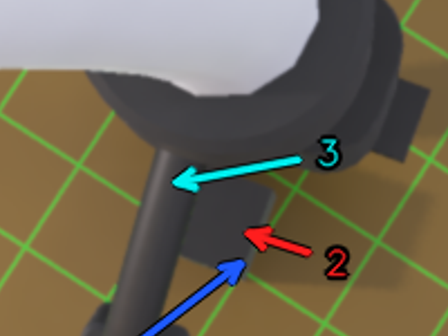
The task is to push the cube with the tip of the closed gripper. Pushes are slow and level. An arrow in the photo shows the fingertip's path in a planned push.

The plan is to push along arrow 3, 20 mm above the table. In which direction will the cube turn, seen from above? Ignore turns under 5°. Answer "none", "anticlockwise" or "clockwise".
anticlockwise
